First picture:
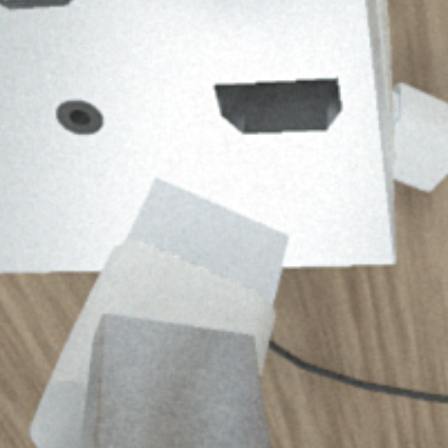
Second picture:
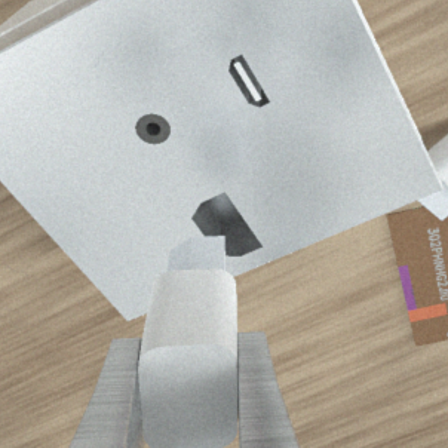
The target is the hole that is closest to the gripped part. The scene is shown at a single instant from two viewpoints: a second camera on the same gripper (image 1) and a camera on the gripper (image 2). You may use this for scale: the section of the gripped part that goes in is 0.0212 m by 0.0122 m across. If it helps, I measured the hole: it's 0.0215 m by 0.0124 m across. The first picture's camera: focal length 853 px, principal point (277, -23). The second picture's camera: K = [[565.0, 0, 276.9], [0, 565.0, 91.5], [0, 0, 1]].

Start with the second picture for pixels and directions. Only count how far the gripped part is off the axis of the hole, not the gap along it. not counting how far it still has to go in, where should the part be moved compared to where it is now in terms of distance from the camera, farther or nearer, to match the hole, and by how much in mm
farther, 6.6 mm
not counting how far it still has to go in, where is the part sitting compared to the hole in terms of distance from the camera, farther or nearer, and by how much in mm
nearer, 6.6 mm
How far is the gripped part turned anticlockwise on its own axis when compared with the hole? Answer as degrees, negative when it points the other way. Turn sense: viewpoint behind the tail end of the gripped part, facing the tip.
-28
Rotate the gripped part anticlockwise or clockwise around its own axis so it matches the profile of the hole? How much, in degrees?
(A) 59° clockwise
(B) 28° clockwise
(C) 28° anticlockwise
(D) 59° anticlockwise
C
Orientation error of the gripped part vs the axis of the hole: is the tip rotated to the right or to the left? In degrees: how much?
Left, 2°
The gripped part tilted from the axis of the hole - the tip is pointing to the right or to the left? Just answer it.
Left
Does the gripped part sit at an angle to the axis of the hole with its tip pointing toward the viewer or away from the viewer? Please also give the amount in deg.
Away, 9°
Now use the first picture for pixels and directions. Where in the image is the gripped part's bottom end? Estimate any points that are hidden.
(210, 230)
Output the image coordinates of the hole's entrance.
(279, 107)
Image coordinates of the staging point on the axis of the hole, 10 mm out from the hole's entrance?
(274, 150)
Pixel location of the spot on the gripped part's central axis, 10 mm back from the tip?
(191, 283)
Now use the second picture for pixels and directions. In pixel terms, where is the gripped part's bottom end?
(198, 277)
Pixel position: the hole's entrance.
(224, 228)
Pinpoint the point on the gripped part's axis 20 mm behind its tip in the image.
(193, 340)
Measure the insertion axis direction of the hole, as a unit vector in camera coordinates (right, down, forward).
[-0.03, -0.44, 0.90]
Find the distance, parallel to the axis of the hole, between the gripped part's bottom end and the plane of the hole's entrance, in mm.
25.2 mm
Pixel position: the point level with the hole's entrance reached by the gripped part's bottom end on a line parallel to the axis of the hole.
(207, 207)
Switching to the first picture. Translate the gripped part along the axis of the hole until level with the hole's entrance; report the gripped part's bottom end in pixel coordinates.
(231, 111)
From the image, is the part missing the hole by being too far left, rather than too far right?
Yes
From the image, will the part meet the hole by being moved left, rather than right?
No
